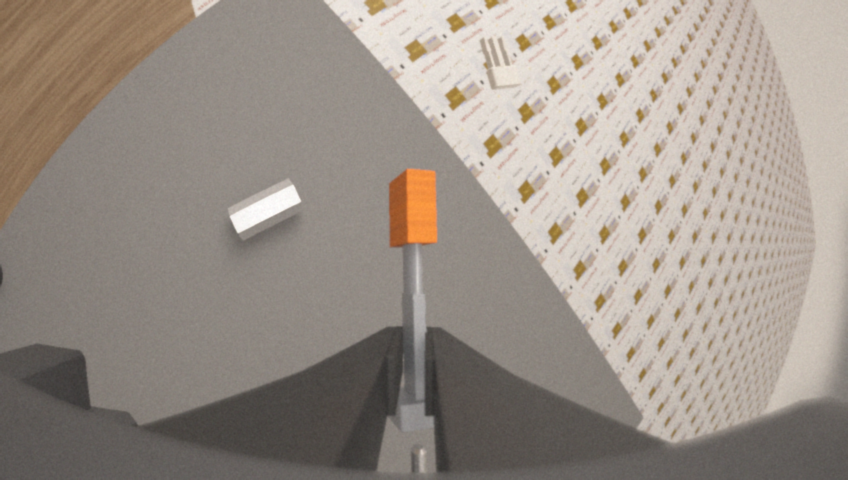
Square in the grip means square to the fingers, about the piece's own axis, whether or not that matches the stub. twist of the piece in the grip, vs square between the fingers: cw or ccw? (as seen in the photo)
ccw
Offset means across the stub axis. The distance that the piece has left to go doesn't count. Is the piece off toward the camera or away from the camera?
away from the camera
